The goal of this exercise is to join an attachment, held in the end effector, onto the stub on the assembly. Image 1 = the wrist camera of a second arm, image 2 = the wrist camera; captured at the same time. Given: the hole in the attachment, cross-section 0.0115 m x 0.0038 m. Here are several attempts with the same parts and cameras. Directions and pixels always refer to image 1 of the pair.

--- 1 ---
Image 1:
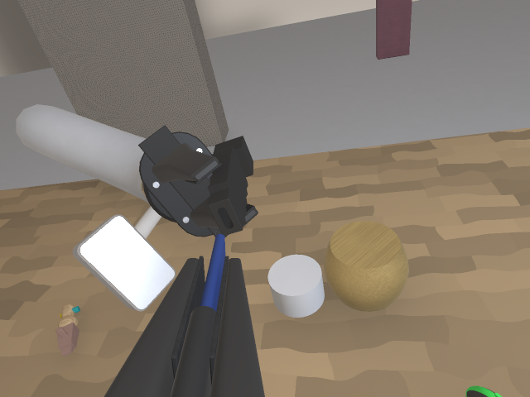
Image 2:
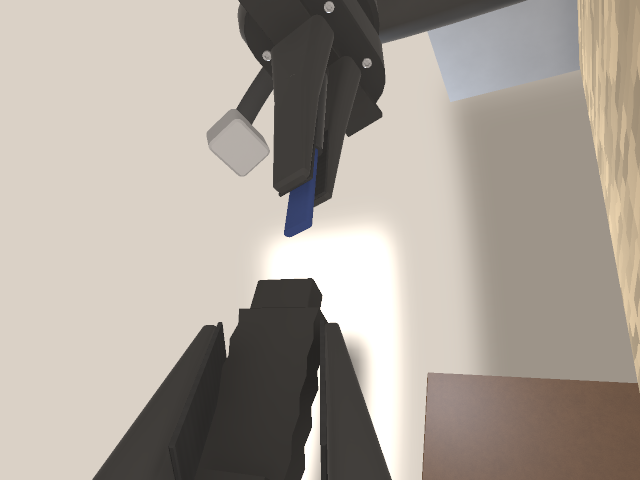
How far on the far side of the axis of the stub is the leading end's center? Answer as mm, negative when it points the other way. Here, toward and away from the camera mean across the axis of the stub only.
0.0
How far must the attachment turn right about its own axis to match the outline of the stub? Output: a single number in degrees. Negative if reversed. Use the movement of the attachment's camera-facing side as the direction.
+20
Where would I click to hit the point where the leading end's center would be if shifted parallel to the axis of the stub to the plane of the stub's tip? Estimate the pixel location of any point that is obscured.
[220, 247]
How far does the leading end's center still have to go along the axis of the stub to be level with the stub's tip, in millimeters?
23.9 mm

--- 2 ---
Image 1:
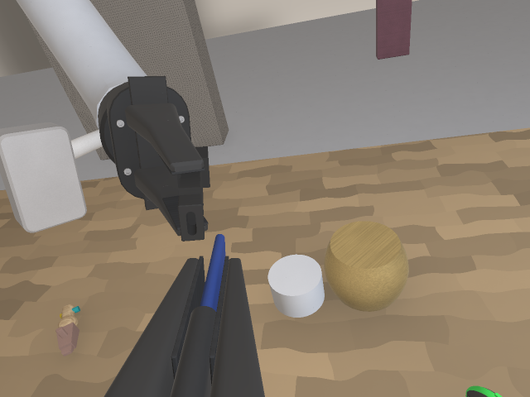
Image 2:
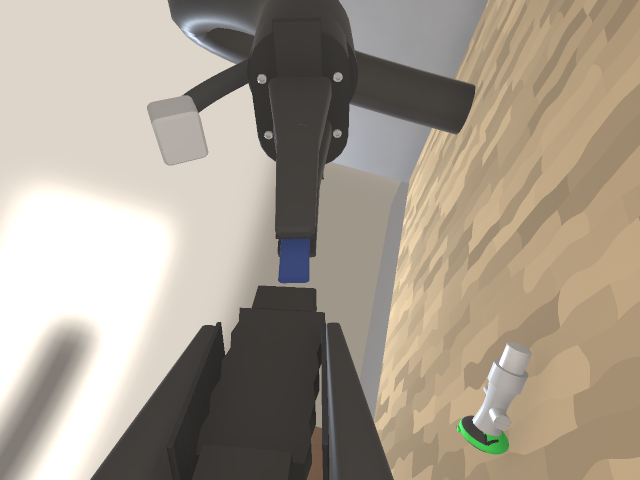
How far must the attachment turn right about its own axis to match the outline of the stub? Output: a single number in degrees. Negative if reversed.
0
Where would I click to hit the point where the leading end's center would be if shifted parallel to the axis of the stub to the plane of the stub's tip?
[182, 246]
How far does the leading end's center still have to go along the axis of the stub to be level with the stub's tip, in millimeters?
18.4 mm
